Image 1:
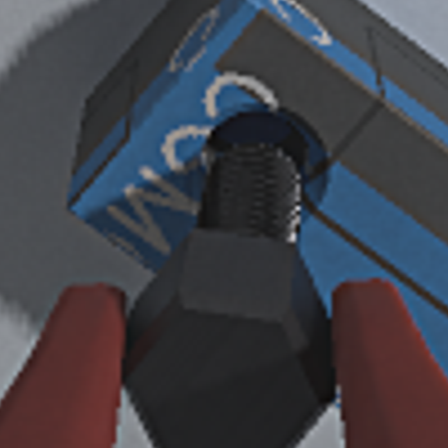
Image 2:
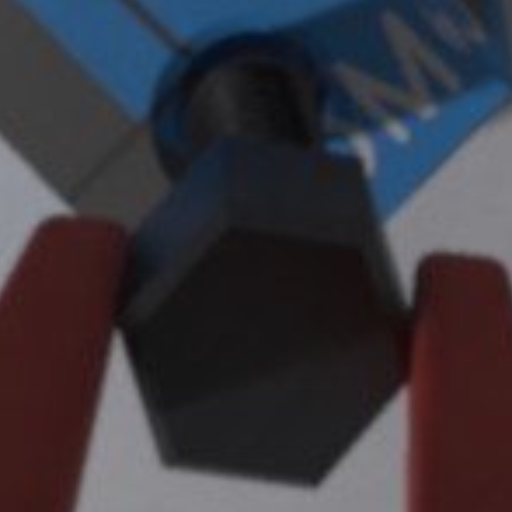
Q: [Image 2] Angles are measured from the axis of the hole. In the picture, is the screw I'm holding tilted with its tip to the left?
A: Yes
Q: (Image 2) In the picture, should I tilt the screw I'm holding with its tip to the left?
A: No
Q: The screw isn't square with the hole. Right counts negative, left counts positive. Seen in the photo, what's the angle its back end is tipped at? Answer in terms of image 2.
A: -5.5°
